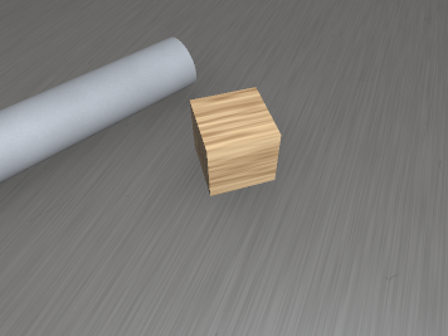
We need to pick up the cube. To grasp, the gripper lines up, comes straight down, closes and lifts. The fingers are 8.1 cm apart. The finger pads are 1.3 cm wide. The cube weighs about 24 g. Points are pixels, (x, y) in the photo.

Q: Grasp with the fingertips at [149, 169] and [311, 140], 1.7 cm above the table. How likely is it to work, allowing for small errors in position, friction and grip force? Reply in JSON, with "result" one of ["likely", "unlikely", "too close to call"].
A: {"result": "likely"}
